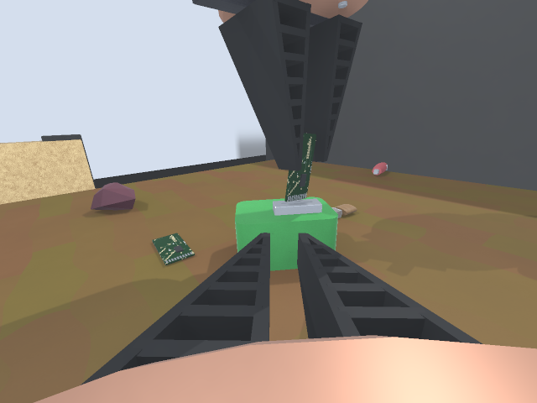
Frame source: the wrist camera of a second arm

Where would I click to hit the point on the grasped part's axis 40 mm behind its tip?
(304, 142)

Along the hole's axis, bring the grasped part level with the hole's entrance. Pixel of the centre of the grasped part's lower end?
(296, 201)

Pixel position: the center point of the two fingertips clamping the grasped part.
(303, 164)

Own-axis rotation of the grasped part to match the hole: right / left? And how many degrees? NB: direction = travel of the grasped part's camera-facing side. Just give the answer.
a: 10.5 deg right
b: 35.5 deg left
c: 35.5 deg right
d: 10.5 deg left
b

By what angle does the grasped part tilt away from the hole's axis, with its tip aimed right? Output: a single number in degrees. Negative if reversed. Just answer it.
-7.4

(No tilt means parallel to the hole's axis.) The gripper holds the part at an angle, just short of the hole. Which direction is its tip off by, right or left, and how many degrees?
Left, 7.4 degrees

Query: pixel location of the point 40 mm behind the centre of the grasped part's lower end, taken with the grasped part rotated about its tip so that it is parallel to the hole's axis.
(296, 142)

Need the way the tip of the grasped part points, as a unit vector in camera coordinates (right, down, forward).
[-0.10, 0.95, 0.31]

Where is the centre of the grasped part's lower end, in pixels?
(296, 199)

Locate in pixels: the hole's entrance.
(296, 202)

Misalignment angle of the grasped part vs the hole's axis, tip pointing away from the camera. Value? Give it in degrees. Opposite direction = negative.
-1.8

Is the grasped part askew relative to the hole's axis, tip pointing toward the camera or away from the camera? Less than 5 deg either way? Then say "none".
none

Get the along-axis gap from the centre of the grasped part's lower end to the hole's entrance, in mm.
1.4 mm
